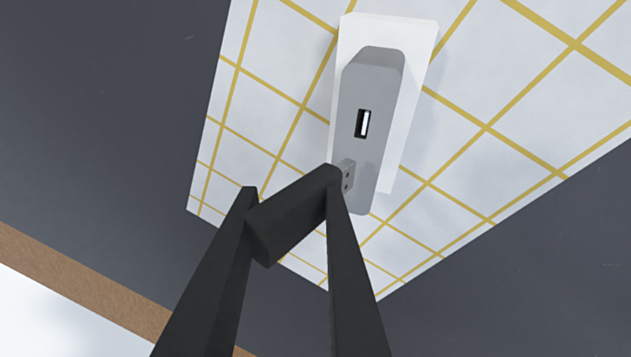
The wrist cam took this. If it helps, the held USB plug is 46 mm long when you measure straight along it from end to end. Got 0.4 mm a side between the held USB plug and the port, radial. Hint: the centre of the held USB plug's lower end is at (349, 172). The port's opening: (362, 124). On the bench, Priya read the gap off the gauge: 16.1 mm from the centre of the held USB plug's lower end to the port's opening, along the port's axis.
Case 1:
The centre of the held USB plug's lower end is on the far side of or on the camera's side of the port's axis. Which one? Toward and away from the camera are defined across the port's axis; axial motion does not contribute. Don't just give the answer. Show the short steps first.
Tip at (349, 172), port at (362, 124)
Gap along the axis ≈ 16.1 mm
Pushed straight in, it lands at (357, 152)
Its miss has a component of 27.8 px away from the camera
Scale that way ≈ 2.16 px/mm
Offset = 27.8 / 2.16 = 12.9 mm
So: Far side
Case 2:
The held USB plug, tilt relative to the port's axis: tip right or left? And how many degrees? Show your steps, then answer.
Tip at (349, 172)
30 mm back along its center line: (297, 211)
If it were straight, that would be at (329, 227)
The difference has a component of 36.4 px left
At about 3.33 px/mm, that's 36.4 / 3.33 = 10.9 mm
Its back end leans asin(10.9 / 30) = 21° that way, so its tip points right
So: Right, 21°
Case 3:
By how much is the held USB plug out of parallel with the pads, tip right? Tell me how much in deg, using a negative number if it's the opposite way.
38
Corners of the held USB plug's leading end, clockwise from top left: (346, 156), (356, 160), (353, 187), (343, 183)
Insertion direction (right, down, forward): [0.29, -0.55, 0.78]
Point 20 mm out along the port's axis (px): (353, 147)
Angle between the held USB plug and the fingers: 39°
